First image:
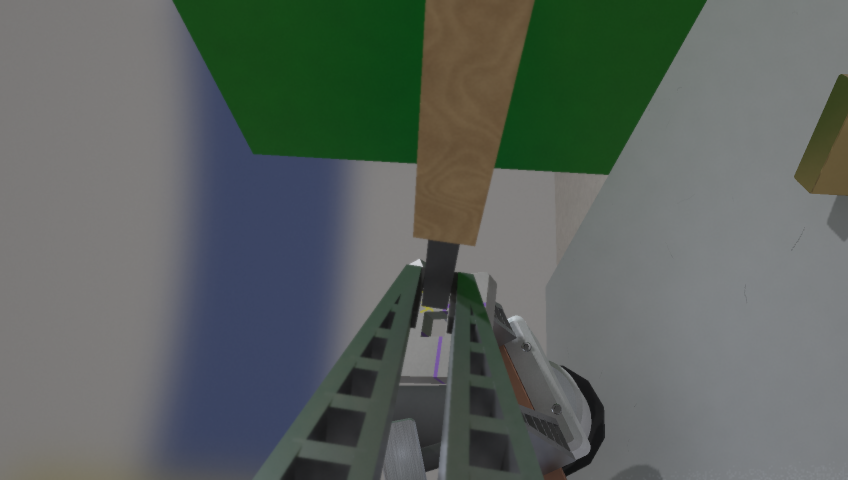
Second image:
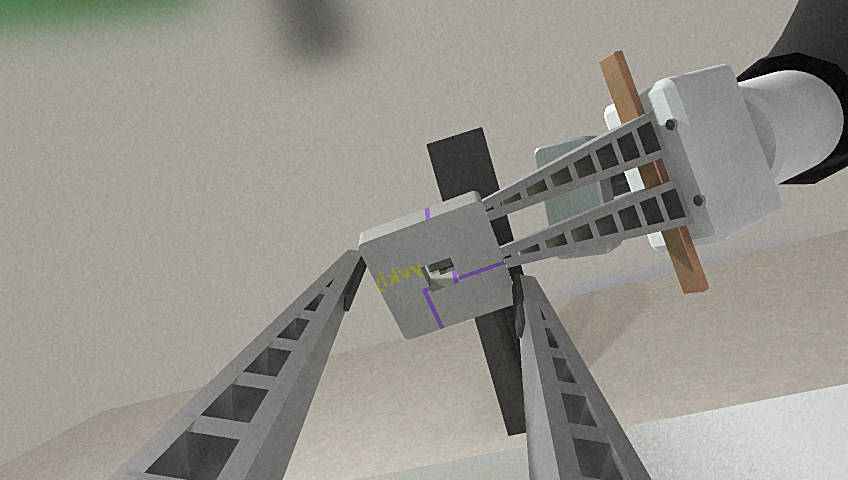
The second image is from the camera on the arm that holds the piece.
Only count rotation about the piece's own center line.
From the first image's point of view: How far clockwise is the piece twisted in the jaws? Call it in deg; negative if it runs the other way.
28
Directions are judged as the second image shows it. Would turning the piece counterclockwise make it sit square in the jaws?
no
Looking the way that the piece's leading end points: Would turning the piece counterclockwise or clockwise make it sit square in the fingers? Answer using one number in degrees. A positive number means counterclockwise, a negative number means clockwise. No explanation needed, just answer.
-28
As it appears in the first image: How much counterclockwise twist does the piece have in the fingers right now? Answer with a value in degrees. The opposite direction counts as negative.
-28
